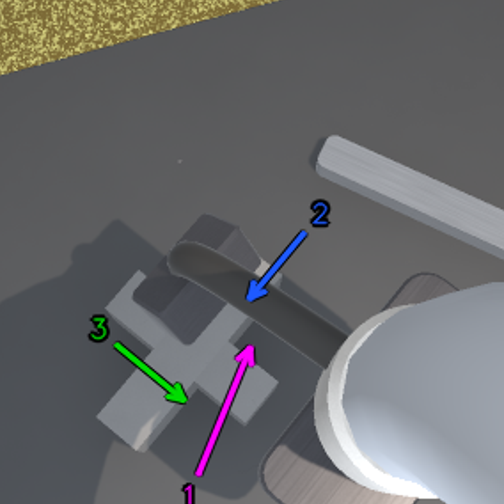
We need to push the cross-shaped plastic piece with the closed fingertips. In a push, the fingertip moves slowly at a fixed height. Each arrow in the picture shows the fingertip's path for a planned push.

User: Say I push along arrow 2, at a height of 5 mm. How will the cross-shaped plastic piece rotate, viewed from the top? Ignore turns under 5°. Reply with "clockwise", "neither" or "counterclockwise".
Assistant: neither
